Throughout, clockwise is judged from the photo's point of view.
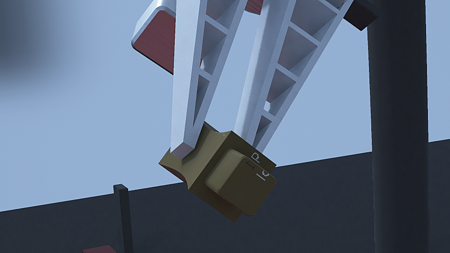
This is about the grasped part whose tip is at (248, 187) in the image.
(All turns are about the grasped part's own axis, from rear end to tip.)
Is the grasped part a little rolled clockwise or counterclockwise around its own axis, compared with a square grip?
clockwise
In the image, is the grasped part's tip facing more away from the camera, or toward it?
toward
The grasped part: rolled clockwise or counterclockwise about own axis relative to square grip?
clockwise
